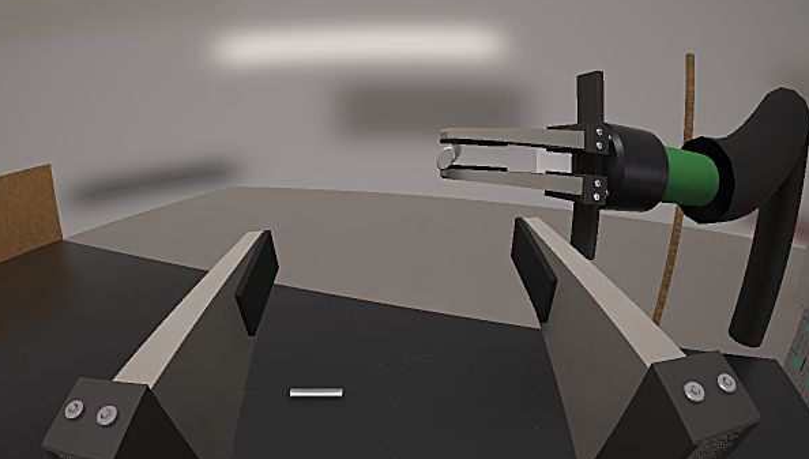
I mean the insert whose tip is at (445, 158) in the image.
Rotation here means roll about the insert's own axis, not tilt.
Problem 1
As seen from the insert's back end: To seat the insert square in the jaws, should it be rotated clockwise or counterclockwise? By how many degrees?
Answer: clockwise, 26 degrees
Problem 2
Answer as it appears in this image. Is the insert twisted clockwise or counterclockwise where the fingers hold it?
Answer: clockwise
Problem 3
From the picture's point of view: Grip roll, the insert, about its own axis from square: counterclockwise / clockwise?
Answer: clockwise
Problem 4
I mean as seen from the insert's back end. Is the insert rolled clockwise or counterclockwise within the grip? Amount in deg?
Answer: counterclockwise, 26 degrees
